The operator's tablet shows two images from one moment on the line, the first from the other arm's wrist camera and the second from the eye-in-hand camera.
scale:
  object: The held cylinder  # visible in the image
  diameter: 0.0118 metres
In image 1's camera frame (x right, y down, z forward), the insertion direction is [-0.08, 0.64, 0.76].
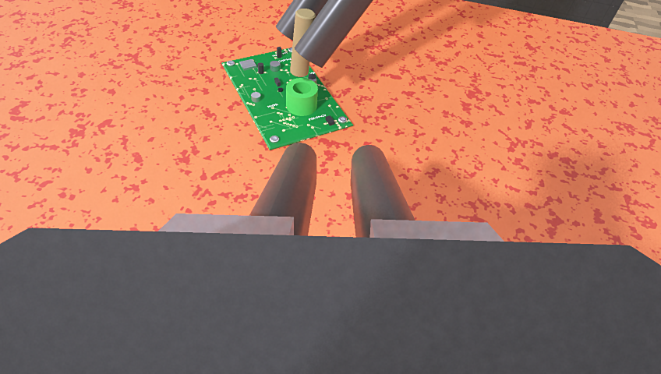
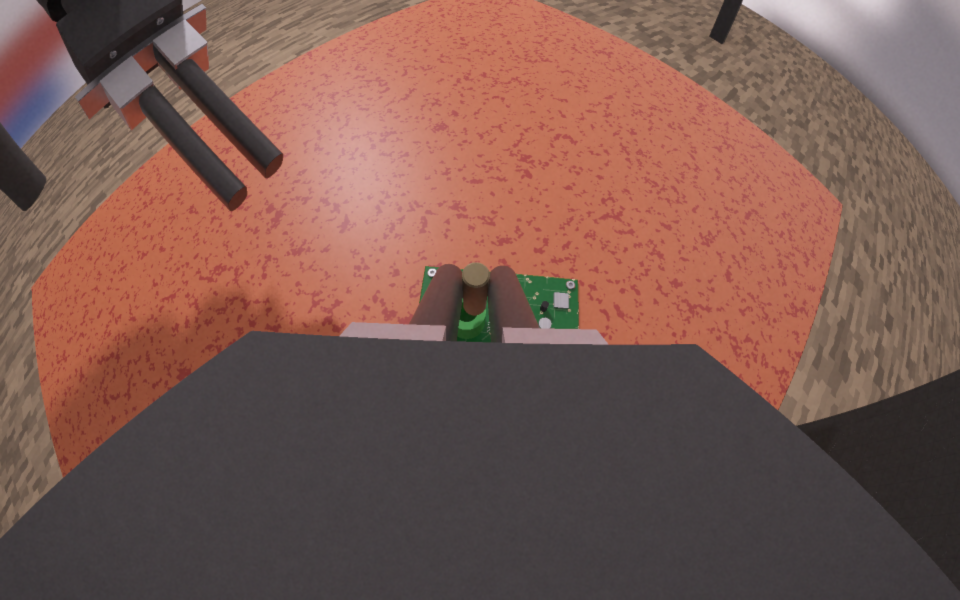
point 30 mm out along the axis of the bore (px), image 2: x=466, y=287
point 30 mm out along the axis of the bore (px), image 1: x=302, y=48
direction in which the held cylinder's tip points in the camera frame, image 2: [-0.03, 0.33, 0.94]
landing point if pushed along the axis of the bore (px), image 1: x=299, y=84
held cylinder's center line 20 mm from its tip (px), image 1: x=302, y=44
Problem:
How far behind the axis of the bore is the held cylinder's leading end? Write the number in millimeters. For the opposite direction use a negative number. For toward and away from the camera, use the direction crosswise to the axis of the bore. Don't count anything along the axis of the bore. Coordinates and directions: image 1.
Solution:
3.8
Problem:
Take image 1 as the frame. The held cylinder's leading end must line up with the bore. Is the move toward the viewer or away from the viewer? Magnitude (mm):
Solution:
3.8 mm toward
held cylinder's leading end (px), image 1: x=299, y=72
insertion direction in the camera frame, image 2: [-0.02, 0.41, 0.91]
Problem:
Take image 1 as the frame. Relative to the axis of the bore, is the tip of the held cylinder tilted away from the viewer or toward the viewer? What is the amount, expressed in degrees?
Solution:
3° toward
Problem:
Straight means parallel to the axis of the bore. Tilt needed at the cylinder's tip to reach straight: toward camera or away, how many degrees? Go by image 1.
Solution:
Away, 3°
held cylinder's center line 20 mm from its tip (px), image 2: x=475, y=291
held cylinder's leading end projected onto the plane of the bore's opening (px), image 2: x=474, y=311
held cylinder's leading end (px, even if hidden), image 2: x=474, y=305
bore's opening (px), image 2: x=466, y=311
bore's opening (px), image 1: x=301, y=87
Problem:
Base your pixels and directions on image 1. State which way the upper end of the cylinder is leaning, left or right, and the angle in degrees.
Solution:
Right, 5 degrees
